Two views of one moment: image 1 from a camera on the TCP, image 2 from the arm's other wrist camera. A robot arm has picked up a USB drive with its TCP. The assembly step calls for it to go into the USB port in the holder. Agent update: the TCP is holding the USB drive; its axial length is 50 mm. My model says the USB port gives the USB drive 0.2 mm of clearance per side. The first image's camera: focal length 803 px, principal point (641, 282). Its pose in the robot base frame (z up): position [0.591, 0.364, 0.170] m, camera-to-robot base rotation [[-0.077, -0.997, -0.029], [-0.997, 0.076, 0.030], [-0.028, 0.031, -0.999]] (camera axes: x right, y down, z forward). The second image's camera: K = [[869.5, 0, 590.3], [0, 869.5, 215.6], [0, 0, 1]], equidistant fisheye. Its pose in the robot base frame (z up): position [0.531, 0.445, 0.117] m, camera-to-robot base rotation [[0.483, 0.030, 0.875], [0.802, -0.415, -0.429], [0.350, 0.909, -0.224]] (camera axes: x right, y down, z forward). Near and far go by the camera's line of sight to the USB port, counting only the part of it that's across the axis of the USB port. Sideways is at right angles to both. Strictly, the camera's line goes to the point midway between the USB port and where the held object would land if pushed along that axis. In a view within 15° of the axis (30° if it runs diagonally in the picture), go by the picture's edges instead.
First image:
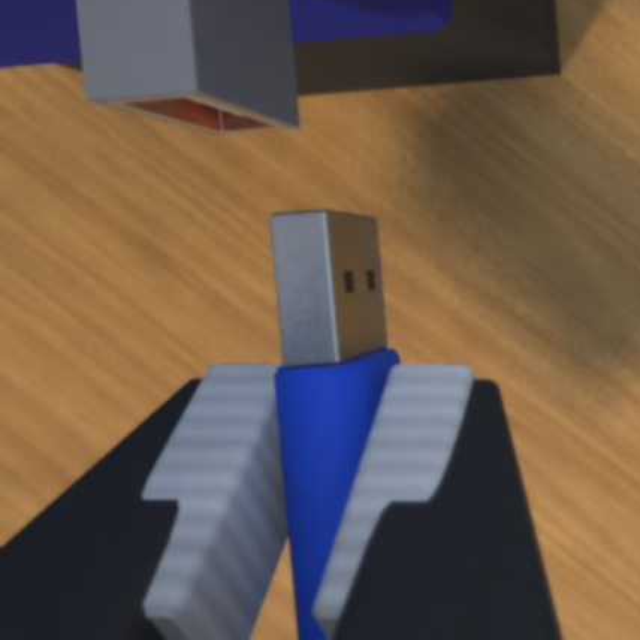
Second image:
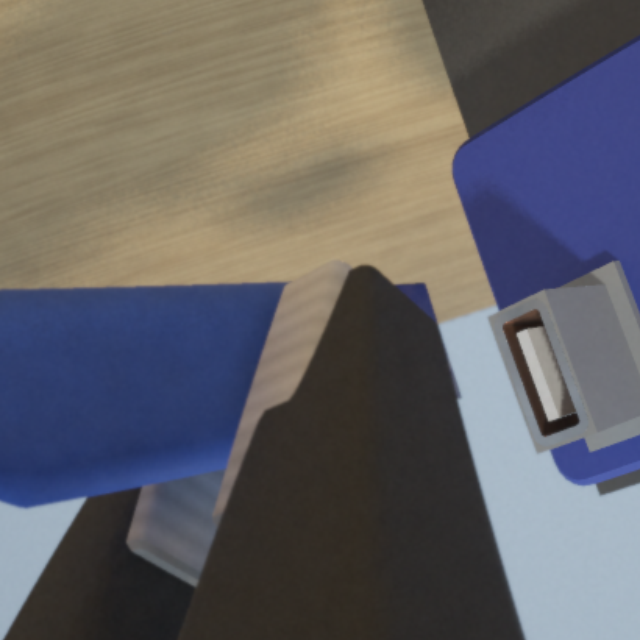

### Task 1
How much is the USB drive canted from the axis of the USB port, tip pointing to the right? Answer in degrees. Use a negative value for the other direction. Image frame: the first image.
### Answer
0.0

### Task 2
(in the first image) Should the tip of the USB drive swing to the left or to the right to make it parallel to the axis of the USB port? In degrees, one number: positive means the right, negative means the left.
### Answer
0.0

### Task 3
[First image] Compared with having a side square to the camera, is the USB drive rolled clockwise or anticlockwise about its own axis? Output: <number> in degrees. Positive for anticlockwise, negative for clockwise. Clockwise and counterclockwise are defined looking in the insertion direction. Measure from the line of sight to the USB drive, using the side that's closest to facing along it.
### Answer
21.0

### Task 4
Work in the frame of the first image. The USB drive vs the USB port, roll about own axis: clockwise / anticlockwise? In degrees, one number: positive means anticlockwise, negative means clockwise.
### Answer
-1.6

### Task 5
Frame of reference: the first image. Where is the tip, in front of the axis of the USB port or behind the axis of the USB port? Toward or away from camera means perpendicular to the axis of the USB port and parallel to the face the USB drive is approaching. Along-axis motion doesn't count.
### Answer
behind

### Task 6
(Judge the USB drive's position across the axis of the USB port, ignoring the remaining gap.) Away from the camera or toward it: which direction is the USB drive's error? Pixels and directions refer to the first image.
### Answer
Away from the camera.
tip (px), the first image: (327, 215)
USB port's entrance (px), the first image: (205, 115)
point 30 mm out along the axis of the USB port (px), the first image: (241, 504)
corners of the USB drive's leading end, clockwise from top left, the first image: (267, 213), (326, 208), (377, 216), (328, 220)
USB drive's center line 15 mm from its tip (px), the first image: (343, 393)
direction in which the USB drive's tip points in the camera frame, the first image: [-0.08, -1.00, -0.03]
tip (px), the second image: (428, 346)
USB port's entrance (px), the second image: (540, 373)
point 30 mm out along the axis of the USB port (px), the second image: (321, 421)
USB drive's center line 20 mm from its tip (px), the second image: (272, 368)
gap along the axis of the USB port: 7.8 mm
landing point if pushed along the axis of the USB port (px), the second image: (475, 339)
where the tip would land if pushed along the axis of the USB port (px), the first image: (319, 121)

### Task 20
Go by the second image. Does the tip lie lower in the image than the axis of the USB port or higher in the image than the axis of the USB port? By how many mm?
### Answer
4.6 mm higher

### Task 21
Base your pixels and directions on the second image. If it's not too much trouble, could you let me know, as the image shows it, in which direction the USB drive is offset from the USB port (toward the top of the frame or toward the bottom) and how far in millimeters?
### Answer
Toward the top of the frame, 4.6 mm
